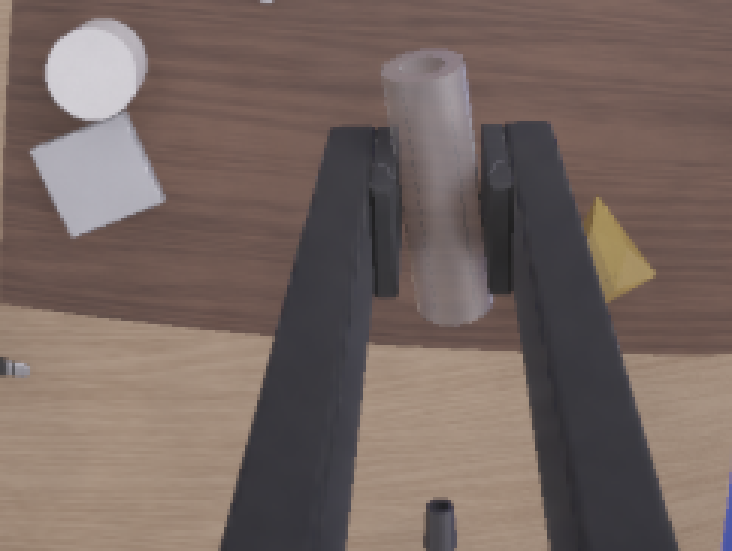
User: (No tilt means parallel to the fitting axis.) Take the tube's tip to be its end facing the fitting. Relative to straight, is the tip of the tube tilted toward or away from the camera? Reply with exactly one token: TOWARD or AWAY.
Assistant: AWAY
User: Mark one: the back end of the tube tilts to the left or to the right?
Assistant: left
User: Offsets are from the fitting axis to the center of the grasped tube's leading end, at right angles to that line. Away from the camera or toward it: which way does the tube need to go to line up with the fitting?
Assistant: toward
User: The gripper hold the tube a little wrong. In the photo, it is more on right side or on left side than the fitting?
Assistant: Right side
